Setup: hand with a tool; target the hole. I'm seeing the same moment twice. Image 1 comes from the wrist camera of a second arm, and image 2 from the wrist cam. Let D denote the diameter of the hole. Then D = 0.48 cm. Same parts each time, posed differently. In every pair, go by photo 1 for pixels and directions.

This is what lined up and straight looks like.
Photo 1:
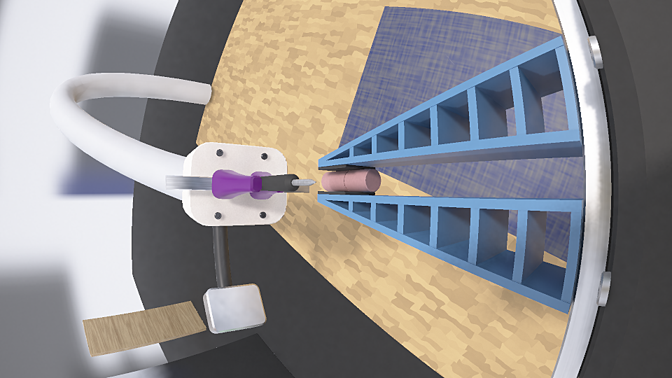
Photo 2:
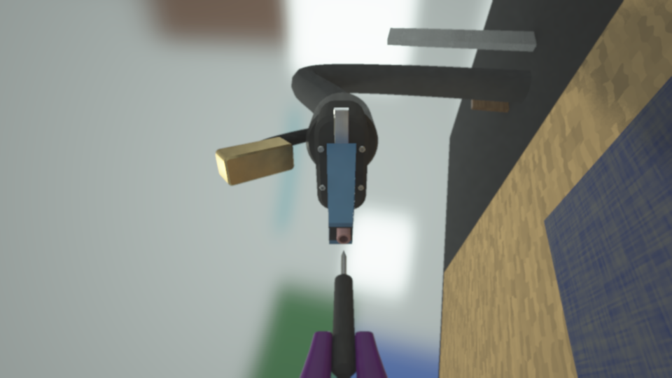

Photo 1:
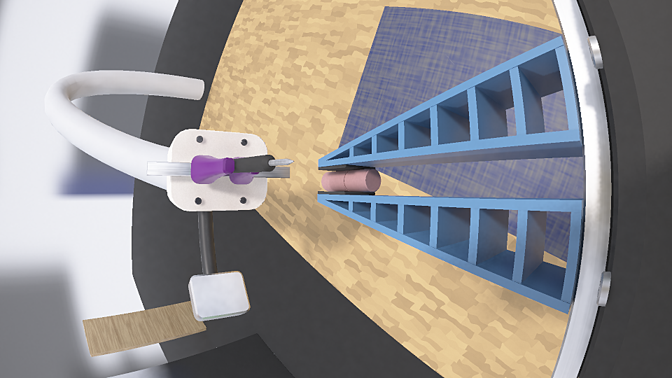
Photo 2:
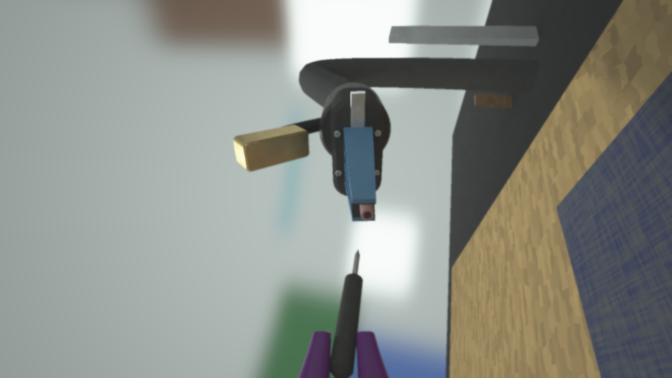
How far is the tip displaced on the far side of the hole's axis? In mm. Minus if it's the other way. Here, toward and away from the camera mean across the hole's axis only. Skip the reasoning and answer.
-5

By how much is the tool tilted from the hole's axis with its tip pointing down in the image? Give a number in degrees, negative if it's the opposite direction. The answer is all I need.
+2
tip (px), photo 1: (293, 161)
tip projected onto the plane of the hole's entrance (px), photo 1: (316, 157)

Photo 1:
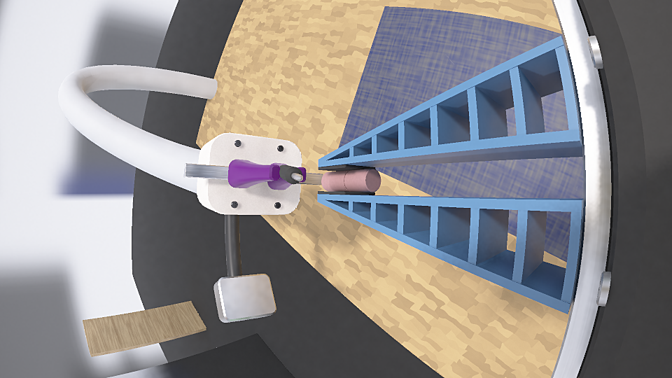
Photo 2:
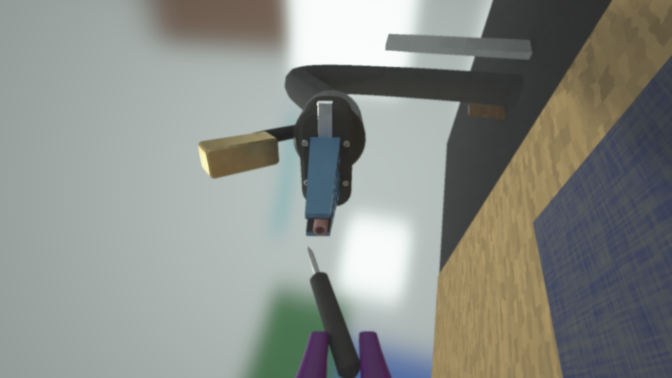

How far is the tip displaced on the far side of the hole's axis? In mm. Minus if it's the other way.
-5

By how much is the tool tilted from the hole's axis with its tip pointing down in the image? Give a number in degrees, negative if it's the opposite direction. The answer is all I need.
+5
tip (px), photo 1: (301, 178)
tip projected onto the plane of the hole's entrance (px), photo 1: (317, 177)

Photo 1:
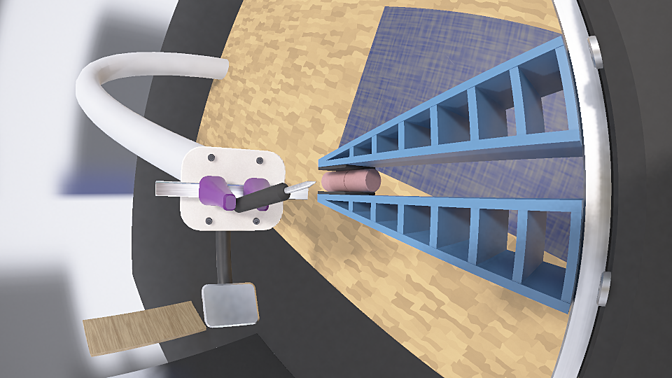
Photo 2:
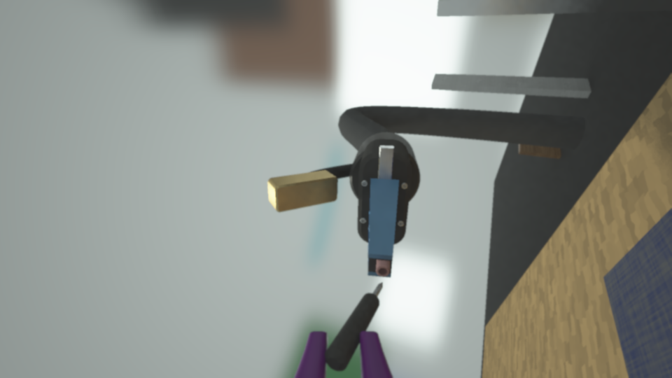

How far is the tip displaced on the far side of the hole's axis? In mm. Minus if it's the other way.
0

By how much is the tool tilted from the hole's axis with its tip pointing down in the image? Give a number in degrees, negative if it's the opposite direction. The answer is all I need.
-11
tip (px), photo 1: (316, 181)
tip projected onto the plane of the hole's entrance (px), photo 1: (328, 181)

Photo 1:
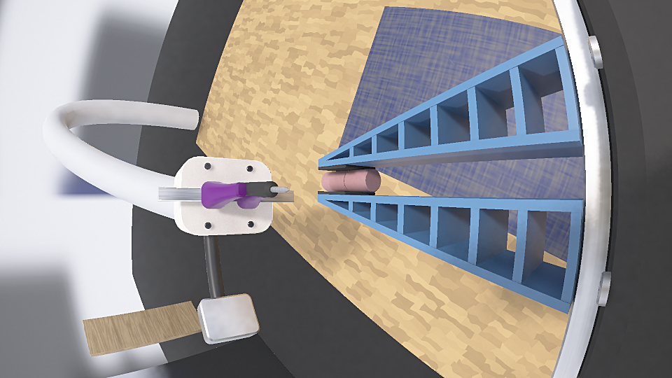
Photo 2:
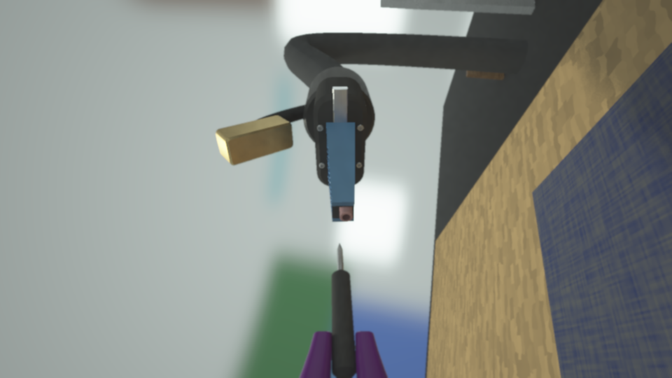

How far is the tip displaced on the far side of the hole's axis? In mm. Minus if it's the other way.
-4

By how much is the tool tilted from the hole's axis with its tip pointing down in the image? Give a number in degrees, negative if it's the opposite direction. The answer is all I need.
0
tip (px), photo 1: (289, 189)
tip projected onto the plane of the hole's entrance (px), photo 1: (319, 190)
